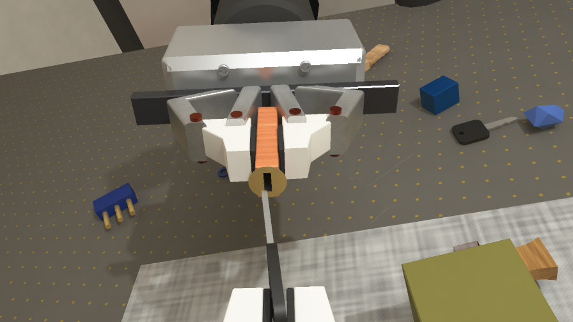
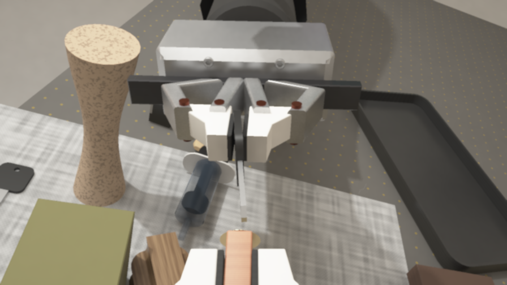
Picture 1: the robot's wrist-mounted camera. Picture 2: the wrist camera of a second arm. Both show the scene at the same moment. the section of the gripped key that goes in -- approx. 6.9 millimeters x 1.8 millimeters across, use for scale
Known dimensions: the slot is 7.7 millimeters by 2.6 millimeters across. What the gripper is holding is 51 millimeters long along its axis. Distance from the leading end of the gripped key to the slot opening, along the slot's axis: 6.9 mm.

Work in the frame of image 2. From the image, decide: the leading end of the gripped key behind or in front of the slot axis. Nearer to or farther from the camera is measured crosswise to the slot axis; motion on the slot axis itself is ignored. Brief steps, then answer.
Image 2: tip at (244, 219), slot at (240, 240)
Image 1: tip at (264, 192), slot at (267, 182)
Let g be the gap along the axis, d the offset away from image 2's camera, and s the offset to the right in image 2
s ≈ 1.0 mm
In image 2 it looks 6.6 mm out along the axis: 0.88 g - 0.48 d = 6.6
In image 1 it looks 3.4 mm out along the axis: 0.6 g + 0.8 d + 0.08 s = 3.4
Solving: g = 6.9 mm, d = -1.0 mm
So: in front

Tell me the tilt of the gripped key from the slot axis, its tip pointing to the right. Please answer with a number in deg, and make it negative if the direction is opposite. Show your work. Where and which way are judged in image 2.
Tip at (244, 219)
50 mm back along its center line: (237, 130)
If it were straight, that would be at (248, 112)
The difference has a component of 10.1 px to the left
At about 2.42 px/mm, that's 10.1 / 2.42 = 4.2 mm
Its rear end leans asin(4.2 / 50) = 5° that way, so its tip points to the right
So: +5

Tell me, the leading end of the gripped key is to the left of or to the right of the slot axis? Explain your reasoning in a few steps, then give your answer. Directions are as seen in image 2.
Tip at (244, 219), slot at (240, 240)
Gap along the axis ≈ 6.9 mm
Pushed straight in, it lands at (243, 238)
Its miss has a component of 3.2 px to the right
Scale that way ≈ 3.17 px/mm
Offset = 3.2 / 3.17 = 1.0 mm
So: right

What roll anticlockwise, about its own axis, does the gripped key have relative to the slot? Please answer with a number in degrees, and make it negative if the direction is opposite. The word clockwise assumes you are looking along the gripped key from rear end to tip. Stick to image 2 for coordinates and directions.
0

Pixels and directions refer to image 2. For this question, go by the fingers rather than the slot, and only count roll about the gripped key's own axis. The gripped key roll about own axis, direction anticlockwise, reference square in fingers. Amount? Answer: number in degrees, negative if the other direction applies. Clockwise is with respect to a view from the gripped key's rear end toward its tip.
-1

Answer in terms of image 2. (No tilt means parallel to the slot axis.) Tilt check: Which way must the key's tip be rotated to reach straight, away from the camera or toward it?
The tip must be rotated 11° away from the camera.
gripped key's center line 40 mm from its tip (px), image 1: (277, 306)
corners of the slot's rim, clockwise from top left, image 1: (263, 173), (270, 172), (272, 191), (264, 191)
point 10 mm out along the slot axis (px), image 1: (267, 201)
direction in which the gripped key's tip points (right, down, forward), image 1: [-0.12, -0.70, 0.70]
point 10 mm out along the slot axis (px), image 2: (241, 213)
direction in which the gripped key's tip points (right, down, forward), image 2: [0.07, 0.60, -0.80]
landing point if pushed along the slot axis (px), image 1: (264, 180)
